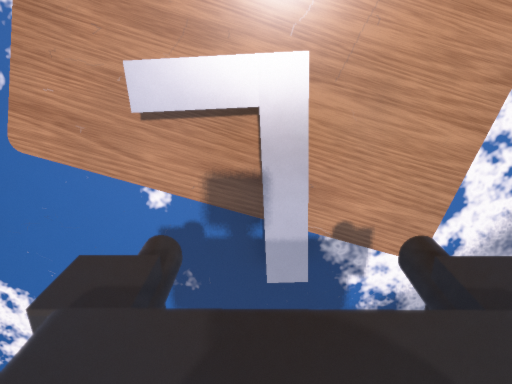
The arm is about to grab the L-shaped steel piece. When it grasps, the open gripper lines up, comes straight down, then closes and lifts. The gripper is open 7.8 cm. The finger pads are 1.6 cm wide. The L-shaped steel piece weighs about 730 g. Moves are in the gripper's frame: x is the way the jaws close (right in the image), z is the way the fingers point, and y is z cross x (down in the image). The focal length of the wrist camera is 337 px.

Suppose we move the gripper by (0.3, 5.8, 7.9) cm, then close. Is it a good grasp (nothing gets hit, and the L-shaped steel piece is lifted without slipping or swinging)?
No.

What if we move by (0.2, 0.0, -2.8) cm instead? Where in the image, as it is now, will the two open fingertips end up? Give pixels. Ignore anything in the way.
(167, 302) and (440, 304)

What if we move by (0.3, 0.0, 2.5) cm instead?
(202, 223) and (382, 224)

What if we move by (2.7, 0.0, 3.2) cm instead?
(257, 217) and (430, 217)

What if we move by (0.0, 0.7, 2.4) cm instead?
(196, 238) and (373, 239)

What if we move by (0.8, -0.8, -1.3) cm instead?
(195, 252) and (439, 253)

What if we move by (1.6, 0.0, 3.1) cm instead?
(233, 217) and (406, 217)

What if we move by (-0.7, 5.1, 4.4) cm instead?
(196, 294) and (340, 295)
